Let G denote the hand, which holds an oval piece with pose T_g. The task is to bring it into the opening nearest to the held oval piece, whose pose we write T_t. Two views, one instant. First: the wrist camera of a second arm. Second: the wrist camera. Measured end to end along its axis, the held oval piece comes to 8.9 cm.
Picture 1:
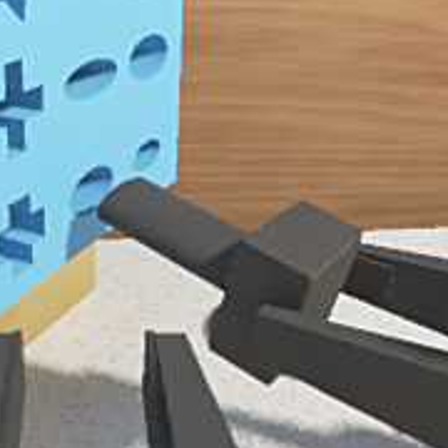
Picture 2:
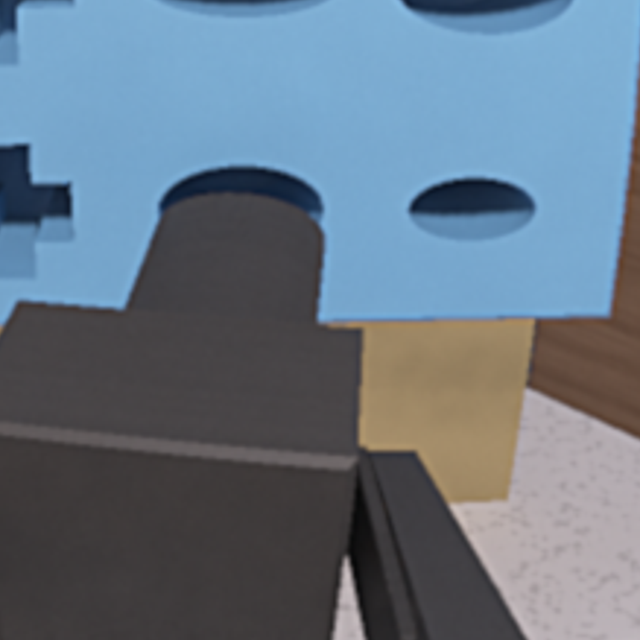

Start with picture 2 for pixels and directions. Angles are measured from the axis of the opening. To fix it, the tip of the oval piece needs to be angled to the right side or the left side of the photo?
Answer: It needs to be angled to the left side.

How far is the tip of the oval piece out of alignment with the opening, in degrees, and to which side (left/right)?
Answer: 12 degrees, right

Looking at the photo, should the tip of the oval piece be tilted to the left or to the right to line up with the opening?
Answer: To the left.

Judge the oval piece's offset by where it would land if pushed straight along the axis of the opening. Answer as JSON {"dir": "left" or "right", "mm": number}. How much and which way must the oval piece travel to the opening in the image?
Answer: {"dir": "right", "mm": 1.1}

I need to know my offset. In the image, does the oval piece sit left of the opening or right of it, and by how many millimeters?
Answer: Left of it, 1.1 mm

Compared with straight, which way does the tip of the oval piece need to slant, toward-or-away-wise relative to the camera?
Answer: Away from the camera

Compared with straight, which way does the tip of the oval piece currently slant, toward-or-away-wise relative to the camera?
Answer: Toward the camera
